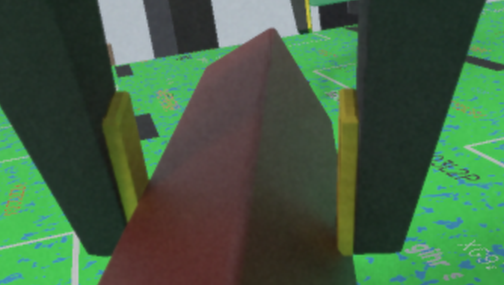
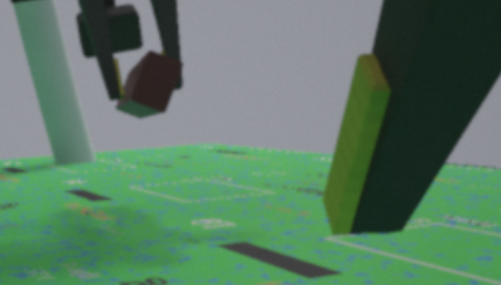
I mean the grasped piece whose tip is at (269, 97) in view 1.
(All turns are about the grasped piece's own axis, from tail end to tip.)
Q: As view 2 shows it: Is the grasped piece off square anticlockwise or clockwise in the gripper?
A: Clockwise
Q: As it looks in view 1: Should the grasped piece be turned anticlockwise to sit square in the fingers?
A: No
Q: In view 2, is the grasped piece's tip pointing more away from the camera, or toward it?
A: Toward
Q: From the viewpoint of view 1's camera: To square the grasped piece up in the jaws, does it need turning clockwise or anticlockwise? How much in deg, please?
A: Clockwise, 30 degrees
